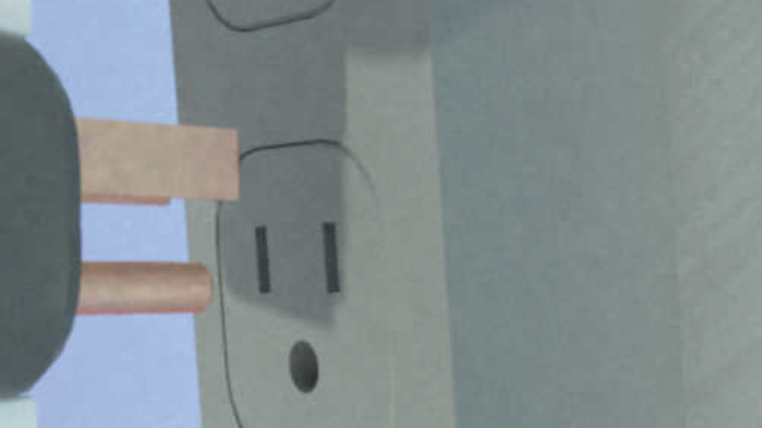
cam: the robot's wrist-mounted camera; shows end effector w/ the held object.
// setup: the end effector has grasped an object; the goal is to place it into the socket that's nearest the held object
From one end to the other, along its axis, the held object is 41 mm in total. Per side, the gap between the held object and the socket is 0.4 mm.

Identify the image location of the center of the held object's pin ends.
[202, 224]
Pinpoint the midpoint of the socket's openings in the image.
[299, 309]
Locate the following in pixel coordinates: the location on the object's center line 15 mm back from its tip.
[35, 219]
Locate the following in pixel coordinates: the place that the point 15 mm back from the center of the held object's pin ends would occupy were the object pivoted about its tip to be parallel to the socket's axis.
[35, 231]
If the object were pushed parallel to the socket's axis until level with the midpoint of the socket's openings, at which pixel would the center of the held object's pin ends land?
[315, 219]
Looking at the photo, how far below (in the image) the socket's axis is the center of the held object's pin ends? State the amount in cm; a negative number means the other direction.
-0.89
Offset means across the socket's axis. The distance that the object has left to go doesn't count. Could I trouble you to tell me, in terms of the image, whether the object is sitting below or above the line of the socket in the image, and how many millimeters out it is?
Above, 8.9 mm
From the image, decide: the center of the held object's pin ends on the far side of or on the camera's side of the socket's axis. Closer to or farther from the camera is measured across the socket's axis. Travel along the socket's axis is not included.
camera's side
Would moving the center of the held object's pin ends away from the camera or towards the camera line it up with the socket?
away
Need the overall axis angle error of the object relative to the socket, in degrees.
4°
